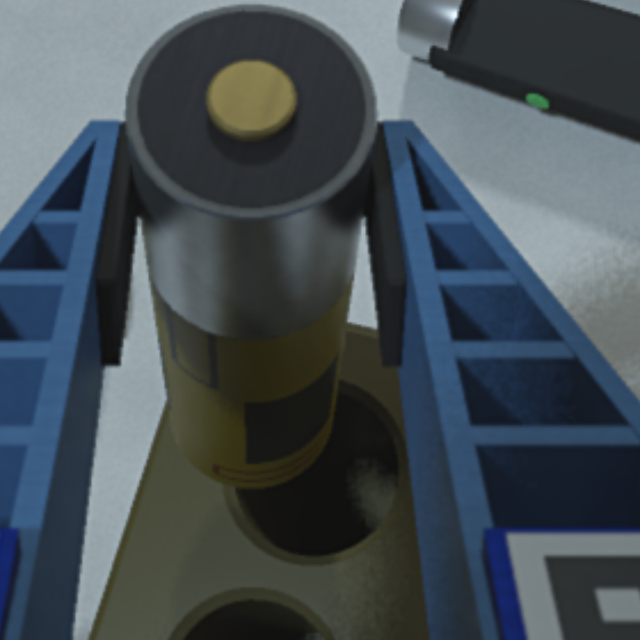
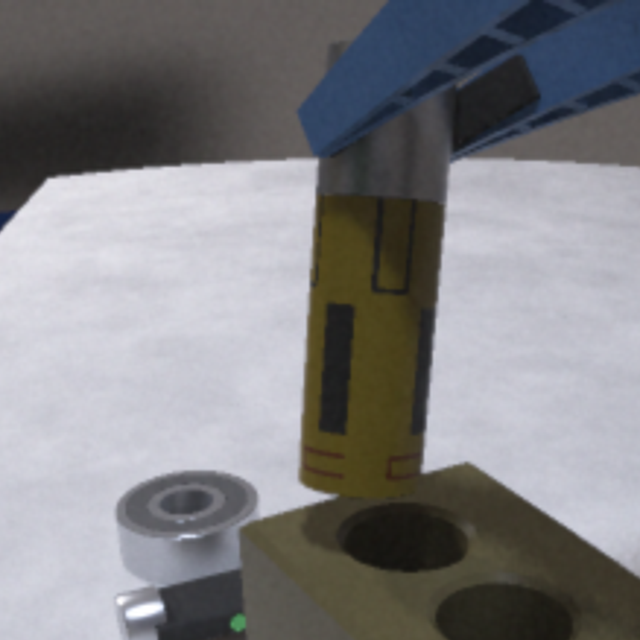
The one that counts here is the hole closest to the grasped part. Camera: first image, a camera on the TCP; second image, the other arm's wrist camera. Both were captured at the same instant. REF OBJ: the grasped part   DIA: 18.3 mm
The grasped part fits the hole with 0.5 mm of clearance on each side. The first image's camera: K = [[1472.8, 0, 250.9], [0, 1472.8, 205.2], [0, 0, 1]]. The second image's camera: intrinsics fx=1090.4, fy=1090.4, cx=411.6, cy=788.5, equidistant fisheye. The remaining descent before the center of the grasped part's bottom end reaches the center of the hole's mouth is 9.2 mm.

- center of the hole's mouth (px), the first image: (313, 469)
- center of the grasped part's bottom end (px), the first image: (251, 409)
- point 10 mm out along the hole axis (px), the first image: (297, 451)
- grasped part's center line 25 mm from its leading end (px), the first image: (251, 321)
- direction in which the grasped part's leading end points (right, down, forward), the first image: [0.00, 0.46, 0.89]
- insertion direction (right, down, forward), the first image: [0.22, 0.36, 0.91]
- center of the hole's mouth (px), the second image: (407, 535)
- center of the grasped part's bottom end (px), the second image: (359, 484)
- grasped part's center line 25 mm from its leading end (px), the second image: (371, 319)
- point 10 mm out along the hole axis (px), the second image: (408, 477)
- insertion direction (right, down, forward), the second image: [-0.03, 0.73, 0.68]
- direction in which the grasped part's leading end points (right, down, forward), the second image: [-0.08, 0.87, 0.49]
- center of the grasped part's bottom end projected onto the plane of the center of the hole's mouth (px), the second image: (359, 537)
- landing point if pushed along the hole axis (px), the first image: (268, 427)

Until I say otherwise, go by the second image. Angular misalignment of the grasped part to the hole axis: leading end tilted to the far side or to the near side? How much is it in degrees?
13° to the near side

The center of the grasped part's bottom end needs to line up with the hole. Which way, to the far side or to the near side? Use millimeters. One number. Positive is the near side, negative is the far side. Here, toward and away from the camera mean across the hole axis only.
-0.7

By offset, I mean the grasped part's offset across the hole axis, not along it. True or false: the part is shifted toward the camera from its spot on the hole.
True

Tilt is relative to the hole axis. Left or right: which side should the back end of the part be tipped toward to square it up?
Left

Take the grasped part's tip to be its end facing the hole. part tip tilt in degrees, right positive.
-3
